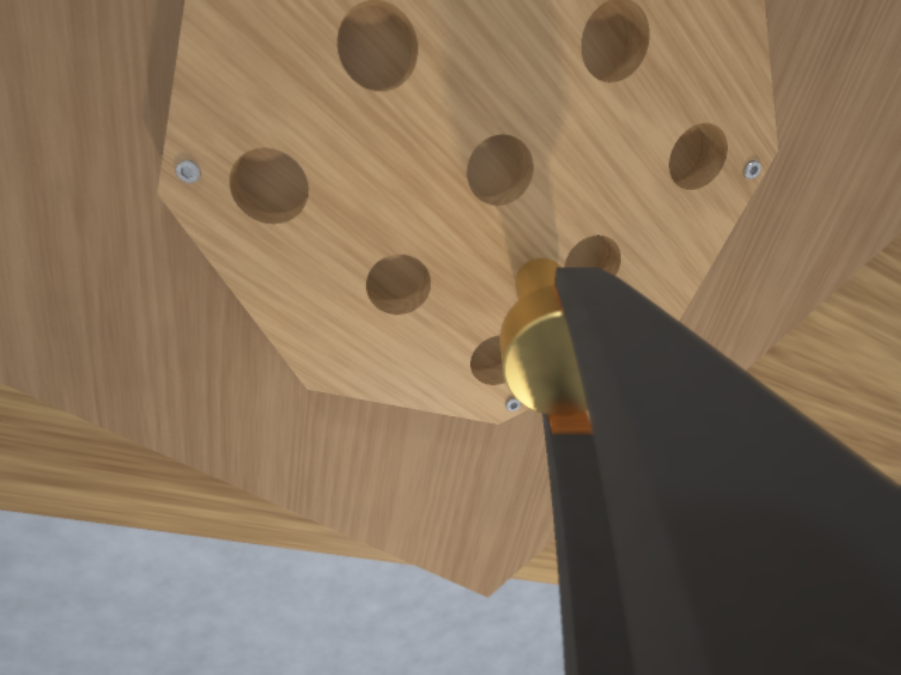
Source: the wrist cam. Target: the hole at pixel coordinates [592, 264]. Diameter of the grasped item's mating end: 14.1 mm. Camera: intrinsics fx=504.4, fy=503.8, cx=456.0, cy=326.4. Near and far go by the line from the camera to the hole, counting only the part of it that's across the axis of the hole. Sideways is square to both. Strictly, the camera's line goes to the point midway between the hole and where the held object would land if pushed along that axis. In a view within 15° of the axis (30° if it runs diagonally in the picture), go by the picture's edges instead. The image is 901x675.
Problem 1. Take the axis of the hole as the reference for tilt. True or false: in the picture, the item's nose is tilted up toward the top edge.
True

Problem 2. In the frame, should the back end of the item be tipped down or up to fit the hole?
up

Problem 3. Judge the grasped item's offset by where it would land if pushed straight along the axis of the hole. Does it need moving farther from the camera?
Yes.

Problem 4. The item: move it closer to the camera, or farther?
Farther

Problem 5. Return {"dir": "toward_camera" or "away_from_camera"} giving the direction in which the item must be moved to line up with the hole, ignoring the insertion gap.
{"dir": "away_from_camera"}

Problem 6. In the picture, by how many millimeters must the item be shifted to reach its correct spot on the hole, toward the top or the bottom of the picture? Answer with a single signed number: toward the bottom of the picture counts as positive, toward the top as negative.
-13.0 mm

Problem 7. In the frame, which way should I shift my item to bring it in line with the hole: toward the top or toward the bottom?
top

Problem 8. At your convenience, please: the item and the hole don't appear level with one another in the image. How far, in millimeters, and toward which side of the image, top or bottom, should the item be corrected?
Toward the top, 13.0 mm

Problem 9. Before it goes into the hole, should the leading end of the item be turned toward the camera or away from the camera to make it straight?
toward

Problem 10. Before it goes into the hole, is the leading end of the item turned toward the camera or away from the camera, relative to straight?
away
